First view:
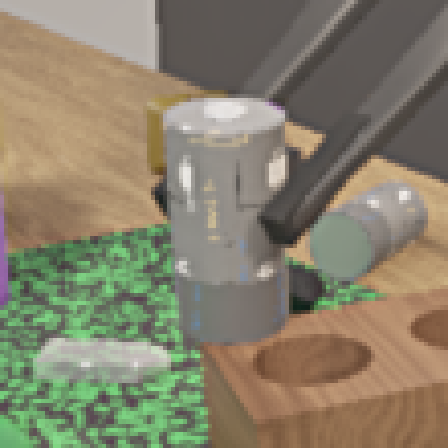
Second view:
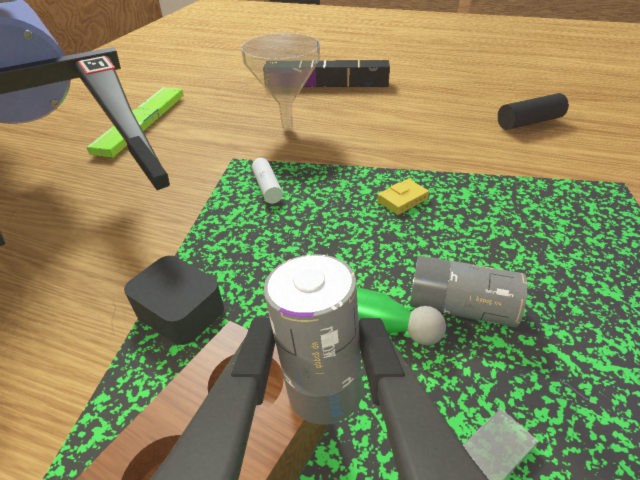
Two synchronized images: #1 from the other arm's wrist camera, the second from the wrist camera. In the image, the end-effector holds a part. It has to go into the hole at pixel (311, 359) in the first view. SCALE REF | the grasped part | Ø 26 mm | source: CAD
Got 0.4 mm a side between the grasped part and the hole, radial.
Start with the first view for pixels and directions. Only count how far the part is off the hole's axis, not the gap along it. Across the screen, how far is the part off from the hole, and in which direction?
17 mm to the left
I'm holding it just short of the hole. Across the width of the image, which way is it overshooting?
To the left.
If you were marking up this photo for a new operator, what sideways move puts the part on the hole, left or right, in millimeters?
Right, 17 mm
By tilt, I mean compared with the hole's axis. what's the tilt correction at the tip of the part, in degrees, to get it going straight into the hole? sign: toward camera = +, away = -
+6°
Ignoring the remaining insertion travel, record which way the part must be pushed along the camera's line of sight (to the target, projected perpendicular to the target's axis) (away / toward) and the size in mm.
Toward, 23 mm
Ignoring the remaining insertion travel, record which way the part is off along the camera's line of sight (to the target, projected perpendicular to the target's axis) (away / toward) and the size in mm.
Away, 23 mm
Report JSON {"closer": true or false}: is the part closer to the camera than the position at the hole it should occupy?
{"closer": false}
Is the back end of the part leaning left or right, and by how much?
Right, 3°
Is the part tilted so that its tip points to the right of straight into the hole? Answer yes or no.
no
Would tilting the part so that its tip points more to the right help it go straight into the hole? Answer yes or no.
yes
